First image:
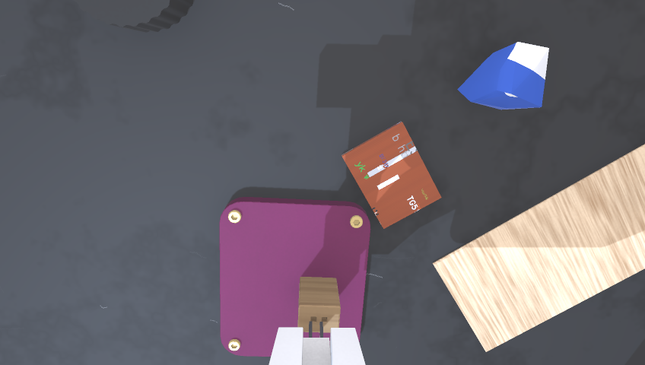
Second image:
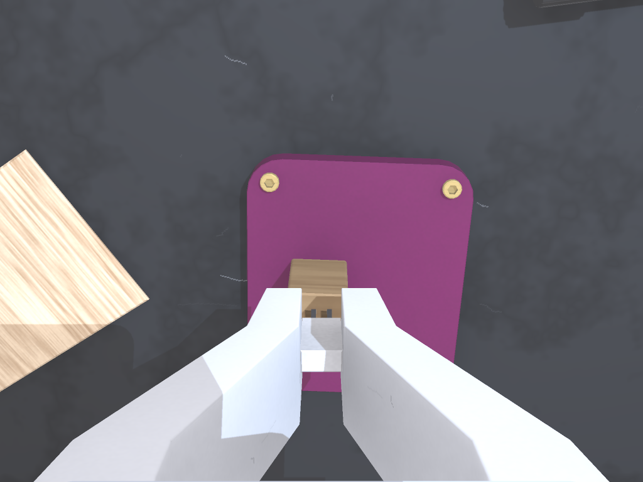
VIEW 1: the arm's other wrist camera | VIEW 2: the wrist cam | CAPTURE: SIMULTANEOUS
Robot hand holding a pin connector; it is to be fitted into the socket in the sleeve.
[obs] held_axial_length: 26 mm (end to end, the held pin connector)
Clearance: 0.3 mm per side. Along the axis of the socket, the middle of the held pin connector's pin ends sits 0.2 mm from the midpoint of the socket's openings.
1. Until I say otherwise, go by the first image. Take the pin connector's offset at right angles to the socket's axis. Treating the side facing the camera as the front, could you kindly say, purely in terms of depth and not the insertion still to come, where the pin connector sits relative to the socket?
Behind it
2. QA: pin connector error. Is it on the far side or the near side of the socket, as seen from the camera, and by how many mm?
Far side, 0.9 mm
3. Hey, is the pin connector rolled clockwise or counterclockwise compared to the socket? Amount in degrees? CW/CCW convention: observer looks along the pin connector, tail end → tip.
Counterclockwise, 2 deg
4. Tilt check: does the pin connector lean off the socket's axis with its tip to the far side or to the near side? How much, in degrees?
Near side, 6 deg
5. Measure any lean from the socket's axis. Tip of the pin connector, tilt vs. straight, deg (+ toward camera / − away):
6°
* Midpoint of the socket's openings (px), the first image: [319, 319]
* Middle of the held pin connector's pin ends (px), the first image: [315, 322]
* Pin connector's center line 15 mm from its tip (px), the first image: [316, 357]
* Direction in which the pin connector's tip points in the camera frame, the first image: [-0.02, -0.36, 0.93]
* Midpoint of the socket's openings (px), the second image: [317, 314]
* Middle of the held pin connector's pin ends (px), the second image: [321, 311]
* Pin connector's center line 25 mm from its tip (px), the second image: [321, 360]
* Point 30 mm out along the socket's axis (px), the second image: [314, 391]
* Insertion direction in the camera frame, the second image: [0.01, -0.37, 0.93]
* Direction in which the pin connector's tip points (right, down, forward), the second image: [0.00, -0.28, 0.96]
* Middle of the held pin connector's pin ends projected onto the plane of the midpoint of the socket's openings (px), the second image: [321, 310]
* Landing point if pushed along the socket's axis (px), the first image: [315, 322]
